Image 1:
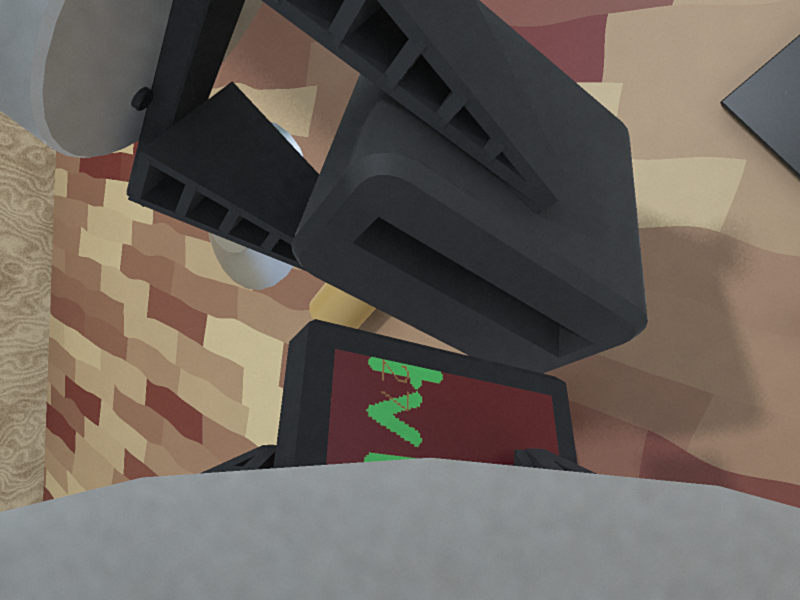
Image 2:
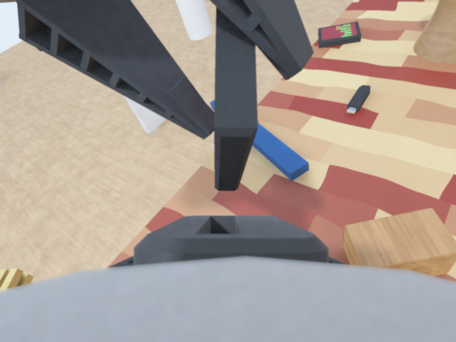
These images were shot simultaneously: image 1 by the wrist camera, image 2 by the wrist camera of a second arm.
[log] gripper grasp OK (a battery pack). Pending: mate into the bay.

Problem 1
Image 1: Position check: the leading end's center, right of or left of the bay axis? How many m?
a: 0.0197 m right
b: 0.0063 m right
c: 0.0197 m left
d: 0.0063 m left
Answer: d
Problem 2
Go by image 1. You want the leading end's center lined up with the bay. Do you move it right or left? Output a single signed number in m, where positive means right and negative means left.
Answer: 0.0063
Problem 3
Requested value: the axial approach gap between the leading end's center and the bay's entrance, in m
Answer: 0.0156 m
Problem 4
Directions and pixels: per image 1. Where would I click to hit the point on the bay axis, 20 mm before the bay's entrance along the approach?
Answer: (470, 385)
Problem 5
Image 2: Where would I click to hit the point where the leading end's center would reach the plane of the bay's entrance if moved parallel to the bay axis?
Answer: (229, 224)
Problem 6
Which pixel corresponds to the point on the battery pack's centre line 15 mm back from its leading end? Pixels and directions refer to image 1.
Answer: (441, 437)
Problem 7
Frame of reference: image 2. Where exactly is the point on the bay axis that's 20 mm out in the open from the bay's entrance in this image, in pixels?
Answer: (221, 159)
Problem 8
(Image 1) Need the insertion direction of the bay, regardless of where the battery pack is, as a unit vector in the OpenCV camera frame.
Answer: [0.19, -0.81, 0.55]
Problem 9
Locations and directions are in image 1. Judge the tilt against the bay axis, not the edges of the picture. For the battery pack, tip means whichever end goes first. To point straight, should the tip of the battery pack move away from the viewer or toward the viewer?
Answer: away
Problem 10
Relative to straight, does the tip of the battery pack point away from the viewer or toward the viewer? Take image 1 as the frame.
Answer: toward
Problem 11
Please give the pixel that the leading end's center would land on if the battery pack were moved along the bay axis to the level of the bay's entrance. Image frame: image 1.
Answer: (450, 289)
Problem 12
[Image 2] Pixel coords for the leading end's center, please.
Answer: (229, 171)
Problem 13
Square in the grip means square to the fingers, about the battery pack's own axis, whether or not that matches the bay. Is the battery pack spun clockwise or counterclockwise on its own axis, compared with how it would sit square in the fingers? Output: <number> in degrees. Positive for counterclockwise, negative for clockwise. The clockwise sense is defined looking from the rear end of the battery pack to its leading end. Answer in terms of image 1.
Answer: -30
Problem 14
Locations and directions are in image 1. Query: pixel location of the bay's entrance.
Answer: (480, 296)
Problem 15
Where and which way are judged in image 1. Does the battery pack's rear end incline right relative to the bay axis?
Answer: yes
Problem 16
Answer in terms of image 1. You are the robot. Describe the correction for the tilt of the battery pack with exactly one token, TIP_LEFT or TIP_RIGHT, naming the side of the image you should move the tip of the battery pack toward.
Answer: TIP_RIGHT
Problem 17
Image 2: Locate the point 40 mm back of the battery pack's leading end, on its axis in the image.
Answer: (229, 59)
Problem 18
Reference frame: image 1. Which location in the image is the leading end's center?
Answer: (439, 356)
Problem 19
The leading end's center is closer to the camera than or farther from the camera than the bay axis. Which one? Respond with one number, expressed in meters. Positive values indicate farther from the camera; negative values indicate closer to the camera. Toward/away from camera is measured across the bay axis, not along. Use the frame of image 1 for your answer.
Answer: -0.0010
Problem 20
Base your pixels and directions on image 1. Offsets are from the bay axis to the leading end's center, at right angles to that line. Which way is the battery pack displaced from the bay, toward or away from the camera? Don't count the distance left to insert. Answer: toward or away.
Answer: toward
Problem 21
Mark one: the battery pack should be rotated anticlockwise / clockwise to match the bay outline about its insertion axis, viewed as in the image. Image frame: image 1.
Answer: clockwise
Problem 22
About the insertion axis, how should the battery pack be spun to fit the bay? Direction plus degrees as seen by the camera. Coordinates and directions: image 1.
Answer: CW 2°
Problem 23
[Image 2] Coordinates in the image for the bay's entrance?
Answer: (221, 222)
